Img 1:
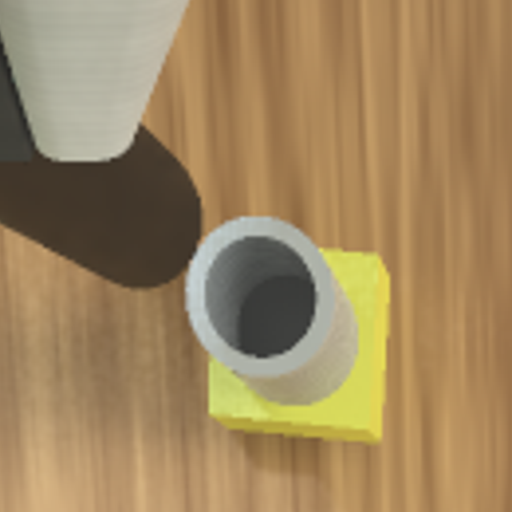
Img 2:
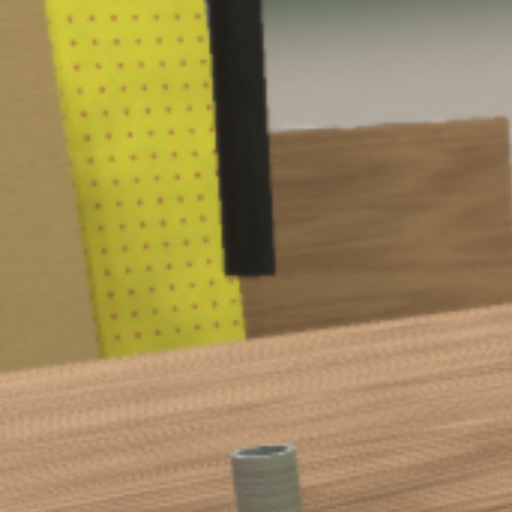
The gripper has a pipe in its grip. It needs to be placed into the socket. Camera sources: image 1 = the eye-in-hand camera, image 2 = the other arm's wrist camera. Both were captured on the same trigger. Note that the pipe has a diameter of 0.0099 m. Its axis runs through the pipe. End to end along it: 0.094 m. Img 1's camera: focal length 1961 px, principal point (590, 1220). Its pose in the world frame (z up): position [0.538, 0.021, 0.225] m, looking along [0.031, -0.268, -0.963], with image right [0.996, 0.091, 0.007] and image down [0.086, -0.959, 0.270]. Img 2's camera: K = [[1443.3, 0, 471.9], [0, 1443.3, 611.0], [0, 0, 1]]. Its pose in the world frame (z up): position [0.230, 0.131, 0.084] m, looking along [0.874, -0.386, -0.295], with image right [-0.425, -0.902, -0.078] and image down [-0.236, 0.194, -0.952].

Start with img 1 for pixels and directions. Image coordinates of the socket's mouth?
(260, 297)
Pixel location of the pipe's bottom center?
(135, 215)
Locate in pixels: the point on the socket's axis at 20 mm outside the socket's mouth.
(221, 251)
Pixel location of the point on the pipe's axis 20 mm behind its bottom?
(78, 173)
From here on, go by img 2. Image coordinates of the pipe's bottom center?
(250, 276)
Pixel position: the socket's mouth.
(262, 450)
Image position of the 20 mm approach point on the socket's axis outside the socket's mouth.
(250, 350)
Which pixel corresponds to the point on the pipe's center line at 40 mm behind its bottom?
(237, 53)
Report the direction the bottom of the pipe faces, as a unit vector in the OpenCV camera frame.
[0.02, 0.97, 0.23]
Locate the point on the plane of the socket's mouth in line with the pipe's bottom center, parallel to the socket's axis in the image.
(271, 453)
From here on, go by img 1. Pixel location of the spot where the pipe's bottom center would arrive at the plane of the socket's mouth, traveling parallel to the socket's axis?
(217, 300)
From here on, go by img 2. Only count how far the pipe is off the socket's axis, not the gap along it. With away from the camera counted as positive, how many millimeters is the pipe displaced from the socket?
-3 mm
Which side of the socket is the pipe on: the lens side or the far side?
the lens side
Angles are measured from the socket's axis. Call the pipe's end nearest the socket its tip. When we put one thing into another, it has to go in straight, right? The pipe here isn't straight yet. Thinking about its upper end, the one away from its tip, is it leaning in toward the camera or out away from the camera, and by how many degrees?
Out away from the camera, 3.4 degrees.
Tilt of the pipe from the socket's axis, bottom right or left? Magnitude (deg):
Left, 3.7°
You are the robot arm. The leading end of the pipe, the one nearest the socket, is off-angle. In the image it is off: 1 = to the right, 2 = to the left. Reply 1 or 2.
2
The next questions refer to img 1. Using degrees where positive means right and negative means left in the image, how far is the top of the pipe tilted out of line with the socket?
1.8°
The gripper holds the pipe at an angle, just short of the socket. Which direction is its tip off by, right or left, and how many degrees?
Left, 1.8 degrees
